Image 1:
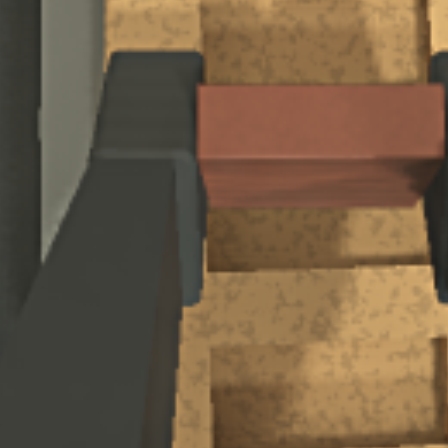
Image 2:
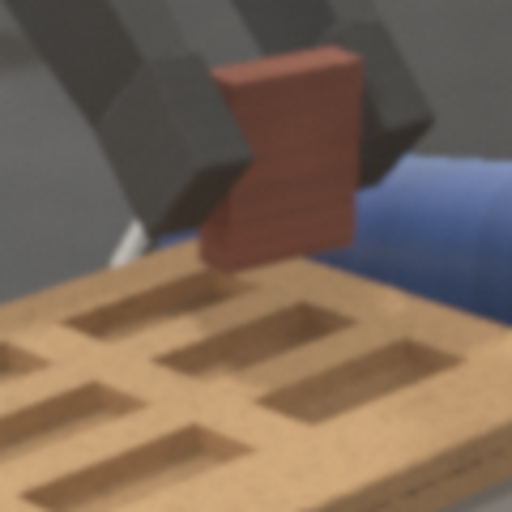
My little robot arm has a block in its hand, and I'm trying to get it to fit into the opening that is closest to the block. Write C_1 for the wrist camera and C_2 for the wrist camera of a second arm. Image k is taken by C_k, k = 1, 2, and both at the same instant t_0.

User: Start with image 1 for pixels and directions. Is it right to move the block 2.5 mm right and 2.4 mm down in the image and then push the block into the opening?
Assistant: Not yet. Tilt the block's back end 4.4° right and 4.2° down in the image, pivoting on its leading end. Roll it 2.2° counterclockwise, as seen from its back end. Then make that move, and slide it straight in.
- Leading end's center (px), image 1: (313, 179)
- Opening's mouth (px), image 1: (324, 214)
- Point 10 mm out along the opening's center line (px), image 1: (336, 205)
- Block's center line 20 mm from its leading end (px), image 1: (320, 133)
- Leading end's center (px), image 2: (277, 253)
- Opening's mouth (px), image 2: (256, 341)
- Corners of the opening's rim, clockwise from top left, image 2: (146, 360), (303, 300), (363, 322), (206, 384)
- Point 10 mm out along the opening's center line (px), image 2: (250, 265)
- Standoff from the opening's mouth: 11.6 mm
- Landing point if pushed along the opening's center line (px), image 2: (283, 340)
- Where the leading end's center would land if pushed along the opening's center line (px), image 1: (301, 192)
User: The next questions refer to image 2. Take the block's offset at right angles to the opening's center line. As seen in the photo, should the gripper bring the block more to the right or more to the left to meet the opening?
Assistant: It should bring it more to the left.
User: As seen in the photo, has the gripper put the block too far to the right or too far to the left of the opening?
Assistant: It has put it too far to the right.
